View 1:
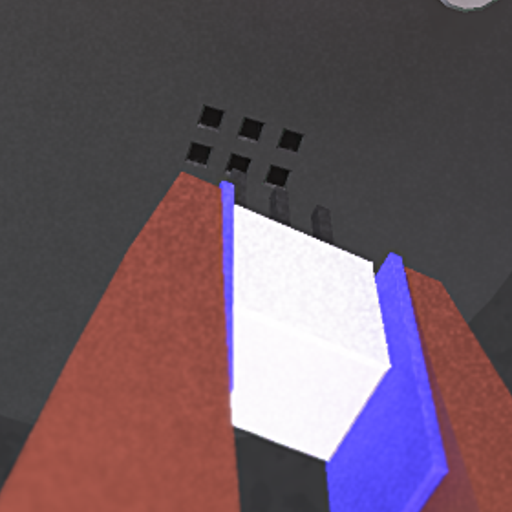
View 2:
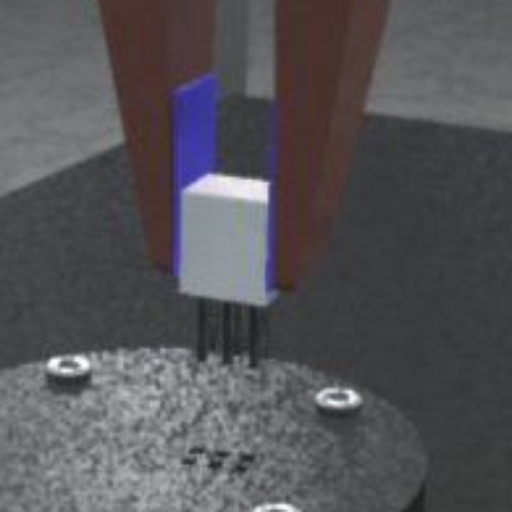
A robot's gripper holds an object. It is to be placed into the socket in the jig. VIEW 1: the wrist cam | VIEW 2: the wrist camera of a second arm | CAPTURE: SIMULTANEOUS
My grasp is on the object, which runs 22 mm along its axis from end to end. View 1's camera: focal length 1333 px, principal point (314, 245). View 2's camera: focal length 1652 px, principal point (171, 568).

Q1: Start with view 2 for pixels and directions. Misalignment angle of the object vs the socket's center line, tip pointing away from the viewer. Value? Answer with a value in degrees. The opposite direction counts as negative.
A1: 0
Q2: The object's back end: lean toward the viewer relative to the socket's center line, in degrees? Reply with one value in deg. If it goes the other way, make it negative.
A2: 0
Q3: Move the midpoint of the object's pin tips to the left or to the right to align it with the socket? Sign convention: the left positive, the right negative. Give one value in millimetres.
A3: 2
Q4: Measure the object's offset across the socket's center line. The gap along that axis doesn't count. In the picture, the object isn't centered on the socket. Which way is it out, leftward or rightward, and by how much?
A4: Rightward, 2 mm
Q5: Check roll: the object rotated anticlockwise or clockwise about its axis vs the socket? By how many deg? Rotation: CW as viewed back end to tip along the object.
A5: Clockwise, 8°
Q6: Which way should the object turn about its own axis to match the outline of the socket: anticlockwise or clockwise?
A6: Anticlockwise
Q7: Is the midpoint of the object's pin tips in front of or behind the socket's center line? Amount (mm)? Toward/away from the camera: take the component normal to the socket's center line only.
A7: Behind, 1 mm
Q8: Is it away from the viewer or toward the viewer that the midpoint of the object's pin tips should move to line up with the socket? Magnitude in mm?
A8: Toward, 1 mm
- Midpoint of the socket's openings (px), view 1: (245, 148)
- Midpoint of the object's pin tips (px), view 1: (268, 213)
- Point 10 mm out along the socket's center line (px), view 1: (245, 202)
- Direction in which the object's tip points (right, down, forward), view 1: [-0.05, -0.49, 0.87]
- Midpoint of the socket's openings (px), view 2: (218, 459)
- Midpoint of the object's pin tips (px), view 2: (232, 359)
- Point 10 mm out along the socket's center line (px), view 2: (220, 389)
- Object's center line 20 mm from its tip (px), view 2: (236, 206)
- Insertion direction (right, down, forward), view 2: [-0.01, 0.87, 0.49]
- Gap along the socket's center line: 14 mm
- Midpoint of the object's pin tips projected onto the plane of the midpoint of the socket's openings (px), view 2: (230, 456)
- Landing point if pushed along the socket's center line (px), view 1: (264, 137)
